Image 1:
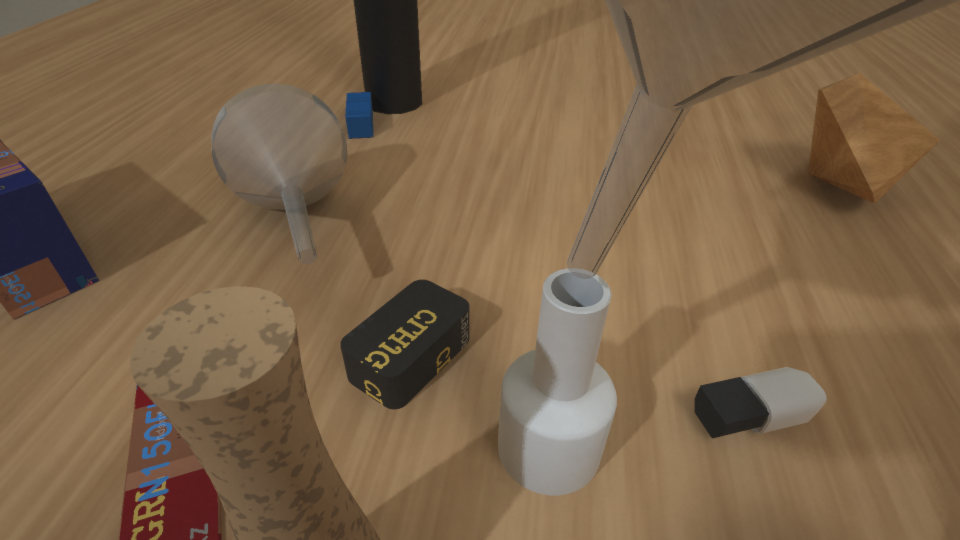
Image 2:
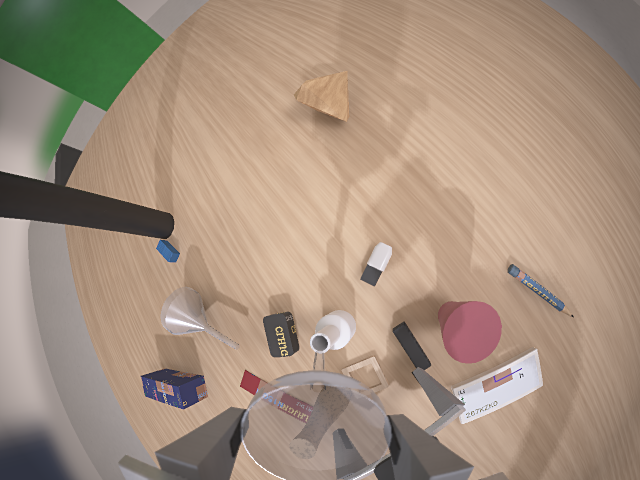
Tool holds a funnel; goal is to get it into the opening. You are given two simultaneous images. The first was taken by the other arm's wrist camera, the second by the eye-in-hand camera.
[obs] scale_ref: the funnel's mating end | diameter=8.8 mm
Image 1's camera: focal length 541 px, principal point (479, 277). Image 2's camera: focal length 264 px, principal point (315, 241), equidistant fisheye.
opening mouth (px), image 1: (577, 288)
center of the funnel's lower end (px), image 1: (582, 265)
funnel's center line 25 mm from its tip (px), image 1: (618, 189)
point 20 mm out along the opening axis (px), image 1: (589, 221)
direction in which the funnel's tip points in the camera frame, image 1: [-0.11, 0.54, 0.84]
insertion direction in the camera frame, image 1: [-0.02, 0.76, 0.65]
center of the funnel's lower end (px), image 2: (319, 354)
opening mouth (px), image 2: (319, 343)
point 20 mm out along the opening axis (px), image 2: (311, 350)
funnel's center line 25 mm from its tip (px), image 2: (319, 370)
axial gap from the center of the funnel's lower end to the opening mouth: 12.5 mm
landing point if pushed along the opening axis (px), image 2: (324, 349)
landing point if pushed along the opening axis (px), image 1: (575, 306)
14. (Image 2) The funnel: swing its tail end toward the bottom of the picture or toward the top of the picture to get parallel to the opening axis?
up
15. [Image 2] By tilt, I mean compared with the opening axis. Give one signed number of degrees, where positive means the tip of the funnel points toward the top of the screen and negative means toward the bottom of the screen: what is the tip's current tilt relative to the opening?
7
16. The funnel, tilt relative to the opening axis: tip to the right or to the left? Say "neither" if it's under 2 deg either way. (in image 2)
left
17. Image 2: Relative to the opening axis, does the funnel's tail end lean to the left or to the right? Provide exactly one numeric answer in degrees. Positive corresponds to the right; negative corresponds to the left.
16
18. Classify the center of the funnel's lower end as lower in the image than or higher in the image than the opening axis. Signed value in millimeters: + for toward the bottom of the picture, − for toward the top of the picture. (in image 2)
5.1
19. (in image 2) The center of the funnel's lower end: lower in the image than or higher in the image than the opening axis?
lower
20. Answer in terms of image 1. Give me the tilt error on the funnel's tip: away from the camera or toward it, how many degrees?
Away from the camera, 15°
